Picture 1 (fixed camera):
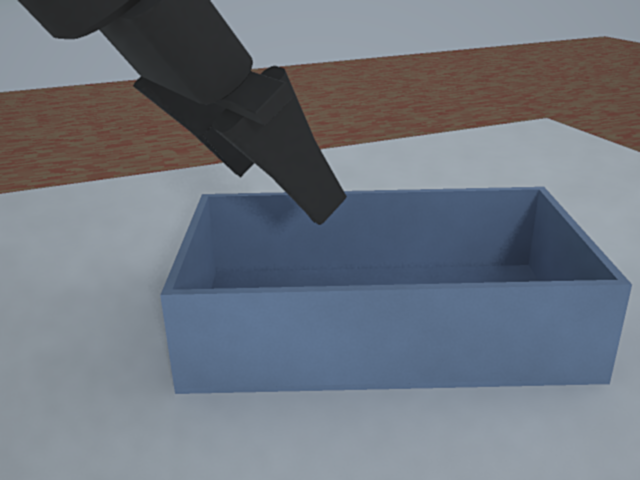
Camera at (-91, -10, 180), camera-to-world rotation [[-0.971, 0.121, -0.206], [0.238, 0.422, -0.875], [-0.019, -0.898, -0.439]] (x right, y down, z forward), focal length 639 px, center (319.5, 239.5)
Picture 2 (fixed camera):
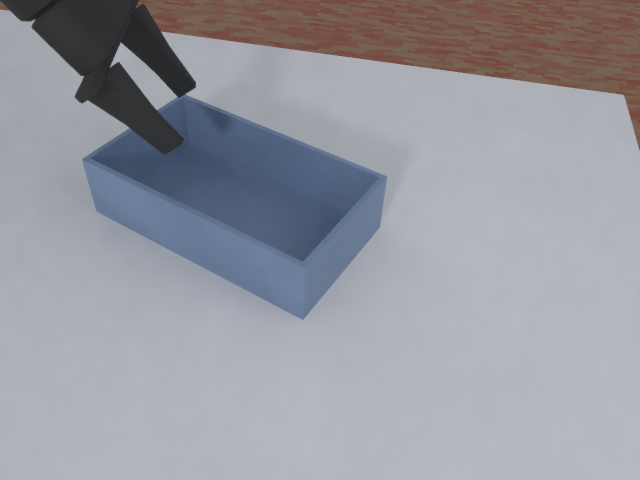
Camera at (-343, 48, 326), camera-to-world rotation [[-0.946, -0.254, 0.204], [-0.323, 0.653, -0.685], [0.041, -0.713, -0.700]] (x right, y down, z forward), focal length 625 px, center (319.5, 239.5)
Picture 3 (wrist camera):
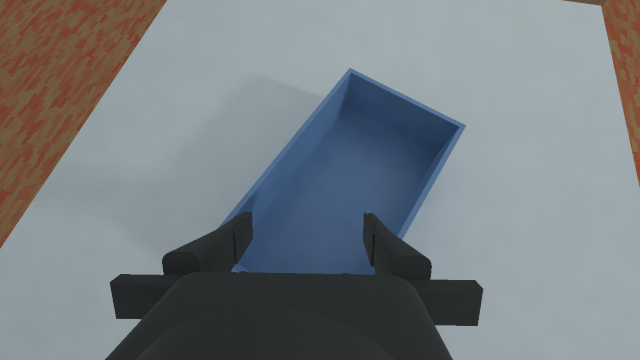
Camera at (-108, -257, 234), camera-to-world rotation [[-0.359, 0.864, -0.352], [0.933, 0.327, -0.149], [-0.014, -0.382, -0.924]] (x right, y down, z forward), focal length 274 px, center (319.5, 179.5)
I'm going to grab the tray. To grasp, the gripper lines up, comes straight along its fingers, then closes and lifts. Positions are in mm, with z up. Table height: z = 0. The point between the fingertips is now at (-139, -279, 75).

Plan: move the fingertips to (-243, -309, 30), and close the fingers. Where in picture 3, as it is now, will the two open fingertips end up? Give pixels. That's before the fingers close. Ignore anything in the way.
(285, 116) and (358, 117)

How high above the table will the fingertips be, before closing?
30 mm

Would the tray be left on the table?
No.

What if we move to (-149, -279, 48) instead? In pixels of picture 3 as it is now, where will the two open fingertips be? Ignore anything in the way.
(268, 219) and (362, 220)

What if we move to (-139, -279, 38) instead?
(265, 236) and (356, 237)

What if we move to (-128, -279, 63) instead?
(249, 245) and (355, 247)

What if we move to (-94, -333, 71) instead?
(135, 264) and (247, 266)
